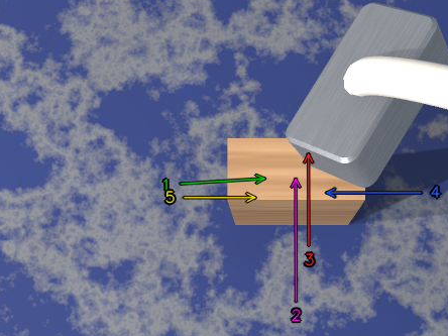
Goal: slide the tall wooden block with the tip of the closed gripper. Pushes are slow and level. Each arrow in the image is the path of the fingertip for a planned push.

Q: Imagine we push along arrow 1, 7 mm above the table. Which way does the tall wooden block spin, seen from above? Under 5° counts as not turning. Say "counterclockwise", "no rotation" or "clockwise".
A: clockwise
